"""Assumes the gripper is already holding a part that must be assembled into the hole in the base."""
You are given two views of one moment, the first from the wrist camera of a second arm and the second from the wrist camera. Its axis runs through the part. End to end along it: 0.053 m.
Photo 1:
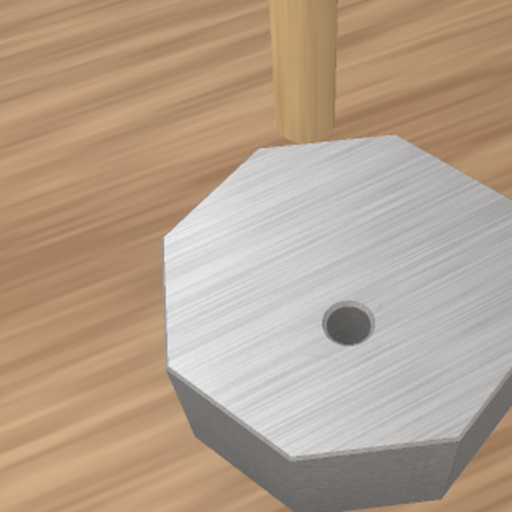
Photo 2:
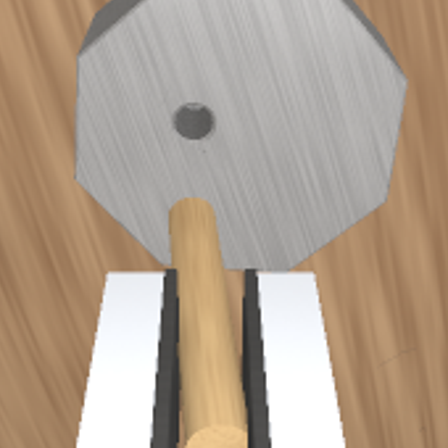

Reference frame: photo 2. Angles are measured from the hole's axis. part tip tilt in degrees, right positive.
-5
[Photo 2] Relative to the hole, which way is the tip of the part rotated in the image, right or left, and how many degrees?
Left, 5 degrees
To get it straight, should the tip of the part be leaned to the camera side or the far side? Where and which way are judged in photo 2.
Lean it 3° to the far side.
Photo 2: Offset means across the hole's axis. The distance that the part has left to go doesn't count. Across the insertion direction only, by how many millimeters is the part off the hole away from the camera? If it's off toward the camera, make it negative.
-5.9 mm
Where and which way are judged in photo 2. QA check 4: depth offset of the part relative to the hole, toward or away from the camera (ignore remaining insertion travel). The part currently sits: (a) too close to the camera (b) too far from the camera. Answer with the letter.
a
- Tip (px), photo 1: [305, 122]
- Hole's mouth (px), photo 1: [348, 323]
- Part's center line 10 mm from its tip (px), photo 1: [304, 57]
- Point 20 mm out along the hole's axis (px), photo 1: [348, 262]
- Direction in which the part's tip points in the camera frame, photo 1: [-0.02, 0.53, 0.85]
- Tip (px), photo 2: [191, 217]
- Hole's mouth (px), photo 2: [193, 123]
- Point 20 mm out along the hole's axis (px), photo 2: [191, 162]
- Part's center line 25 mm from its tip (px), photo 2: [202, 308]
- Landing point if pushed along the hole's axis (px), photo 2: [196, 99]
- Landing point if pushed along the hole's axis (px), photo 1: [318, 325]
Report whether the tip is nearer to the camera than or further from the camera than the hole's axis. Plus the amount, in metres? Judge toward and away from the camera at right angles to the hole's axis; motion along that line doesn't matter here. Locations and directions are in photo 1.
Nearer, 0.0004 m
